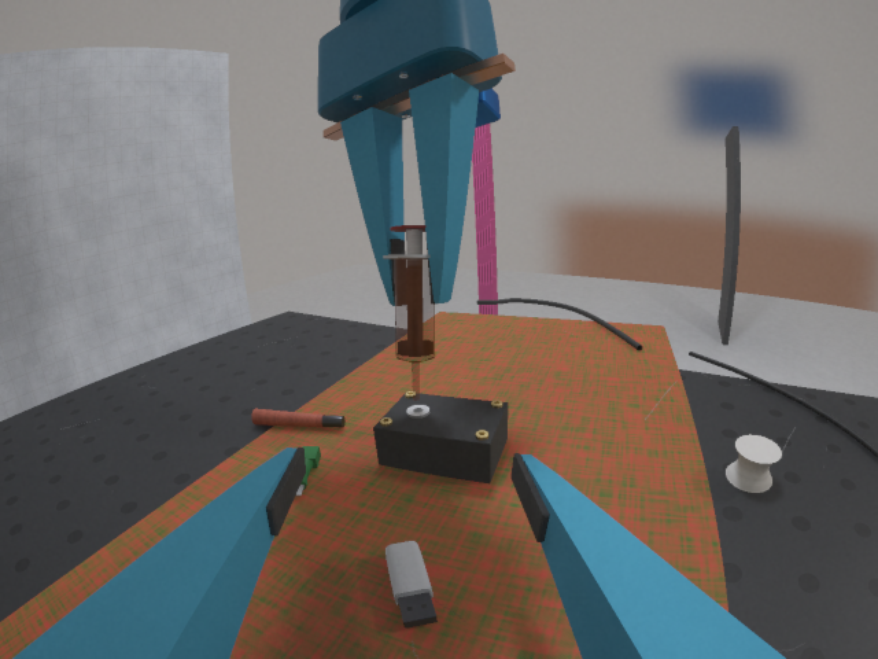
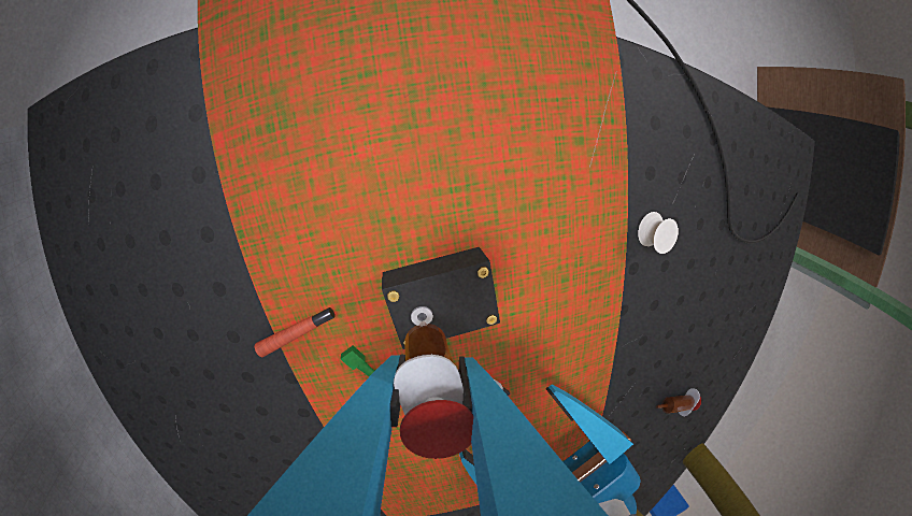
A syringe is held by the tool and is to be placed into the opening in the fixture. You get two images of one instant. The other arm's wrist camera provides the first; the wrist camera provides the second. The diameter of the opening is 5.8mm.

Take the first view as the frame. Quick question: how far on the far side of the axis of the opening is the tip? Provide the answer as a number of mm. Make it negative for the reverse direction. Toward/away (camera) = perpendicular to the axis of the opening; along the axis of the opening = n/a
-0.4
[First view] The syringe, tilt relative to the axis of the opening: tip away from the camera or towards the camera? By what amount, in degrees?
towards, 9 degrees
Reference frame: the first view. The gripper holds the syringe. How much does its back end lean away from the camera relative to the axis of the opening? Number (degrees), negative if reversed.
9
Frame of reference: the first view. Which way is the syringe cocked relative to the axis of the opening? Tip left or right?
left
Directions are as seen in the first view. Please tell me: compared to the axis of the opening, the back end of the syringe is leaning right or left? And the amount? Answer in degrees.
right, 4 degrees
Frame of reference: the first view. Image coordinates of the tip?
[416, 399]
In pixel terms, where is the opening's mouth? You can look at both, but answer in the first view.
[418, 410]
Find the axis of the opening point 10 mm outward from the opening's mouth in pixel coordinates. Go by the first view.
[416, 394]
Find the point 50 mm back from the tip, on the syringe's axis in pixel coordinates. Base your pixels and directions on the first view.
[415, 309]
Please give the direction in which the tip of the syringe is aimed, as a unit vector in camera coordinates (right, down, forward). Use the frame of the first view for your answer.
[0.01, 0.99, 0.14]
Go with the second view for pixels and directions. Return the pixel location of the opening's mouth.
[421, 317]
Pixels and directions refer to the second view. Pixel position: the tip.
[423, 324]
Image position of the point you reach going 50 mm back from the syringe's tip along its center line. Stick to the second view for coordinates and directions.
[429, 367]
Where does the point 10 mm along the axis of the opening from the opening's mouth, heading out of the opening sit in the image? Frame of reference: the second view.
[423, 326]
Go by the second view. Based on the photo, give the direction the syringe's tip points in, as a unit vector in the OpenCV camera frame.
[-0.14, -0.20, 0.97]
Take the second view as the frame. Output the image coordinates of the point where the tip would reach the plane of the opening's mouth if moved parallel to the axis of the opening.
[421, 317]
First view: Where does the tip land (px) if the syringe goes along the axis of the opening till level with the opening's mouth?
[417, 410]
